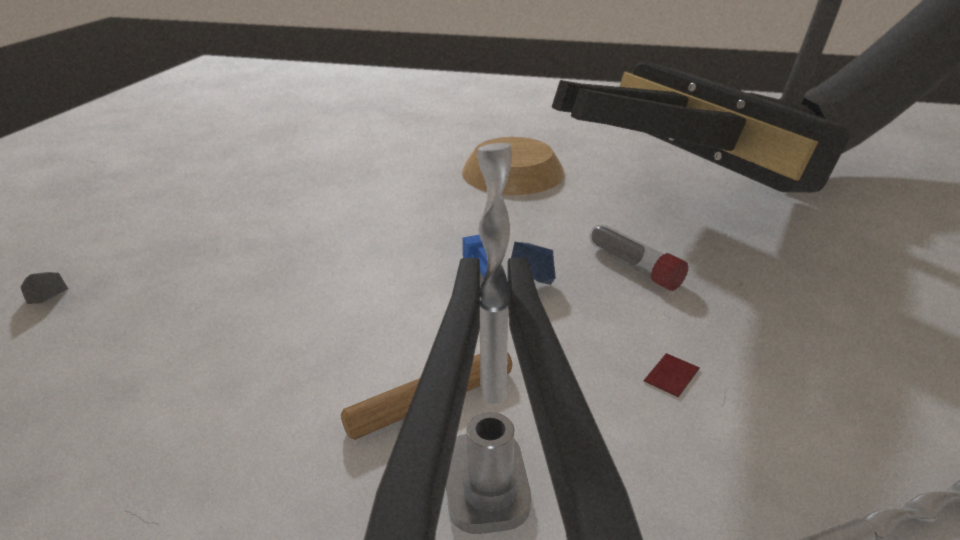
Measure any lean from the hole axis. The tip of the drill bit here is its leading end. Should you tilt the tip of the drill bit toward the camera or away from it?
toward
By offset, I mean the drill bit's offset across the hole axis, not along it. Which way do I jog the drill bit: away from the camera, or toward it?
toward
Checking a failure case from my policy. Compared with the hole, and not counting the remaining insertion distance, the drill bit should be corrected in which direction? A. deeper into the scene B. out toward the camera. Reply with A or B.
B
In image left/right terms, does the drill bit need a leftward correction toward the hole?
Yes
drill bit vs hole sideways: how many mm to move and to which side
1.1 mm, left
